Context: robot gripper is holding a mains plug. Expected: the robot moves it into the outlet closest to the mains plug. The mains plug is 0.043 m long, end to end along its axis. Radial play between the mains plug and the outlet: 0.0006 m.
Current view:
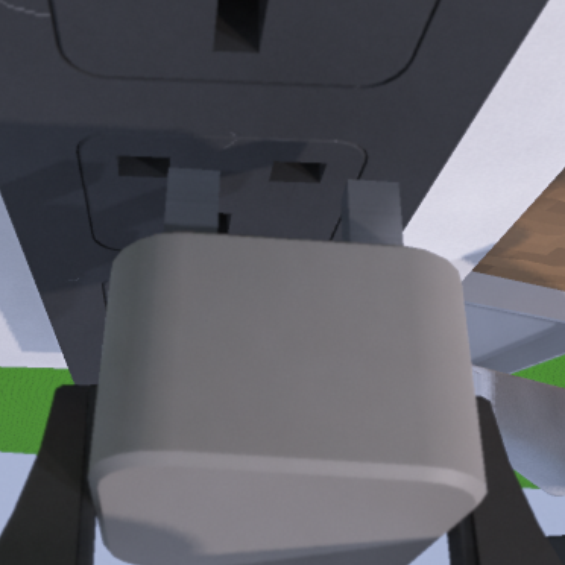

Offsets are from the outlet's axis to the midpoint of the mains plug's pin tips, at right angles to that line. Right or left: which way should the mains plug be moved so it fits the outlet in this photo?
left
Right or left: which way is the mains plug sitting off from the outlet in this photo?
right
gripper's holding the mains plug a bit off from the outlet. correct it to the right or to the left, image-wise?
to the left
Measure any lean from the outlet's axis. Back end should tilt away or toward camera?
away
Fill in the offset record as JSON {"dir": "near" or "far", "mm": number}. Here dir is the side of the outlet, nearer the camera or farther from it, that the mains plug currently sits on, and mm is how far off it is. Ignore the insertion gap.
{"dir": "near", "mm": 11.6}
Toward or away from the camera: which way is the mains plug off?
Toward the camera
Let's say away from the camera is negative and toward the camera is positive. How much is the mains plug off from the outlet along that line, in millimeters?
+11.6 mm
